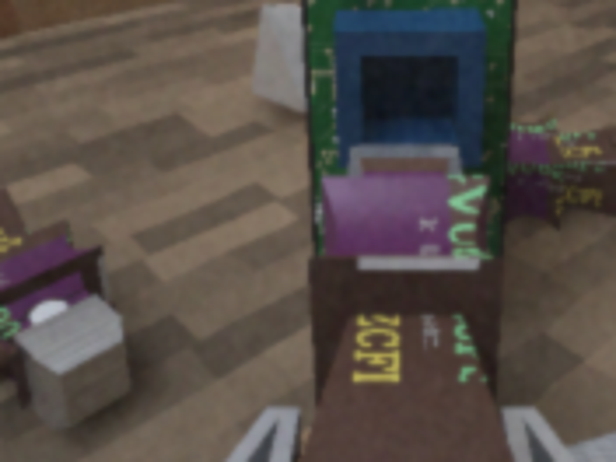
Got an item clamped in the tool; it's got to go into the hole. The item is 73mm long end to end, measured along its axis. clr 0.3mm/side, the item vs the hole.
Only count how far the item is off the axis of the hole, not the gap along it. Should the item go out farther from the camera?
No
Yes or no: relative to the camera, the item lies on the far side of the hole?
Yes
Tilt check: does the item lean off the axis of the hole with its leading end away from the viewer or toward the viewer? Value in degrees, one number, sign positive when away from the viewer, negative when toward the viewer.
-2
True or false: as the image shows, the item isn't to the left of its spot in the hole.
False
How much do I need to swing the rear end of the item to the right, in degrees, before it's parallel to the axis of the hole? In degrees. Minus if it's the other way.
2
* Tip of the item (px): [404, 178]
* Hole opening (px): [409, 101]
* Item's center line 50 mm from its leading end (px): [406, 407]
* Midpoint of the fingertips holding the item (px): [400, 436]
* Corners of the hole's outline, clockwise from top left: [360, 56], [459, 55], [456, 143], [362, 145]
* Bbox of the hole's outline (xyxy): [360, 55, 459, 145]
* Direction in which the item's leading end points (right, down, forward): [0.00, -0.40, 0.92]
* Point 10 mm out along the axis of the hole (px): [412, 124]
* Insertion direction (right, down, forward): [-0.03, -0.36, 0.93]
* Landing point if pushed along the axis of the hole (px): [401, 138]
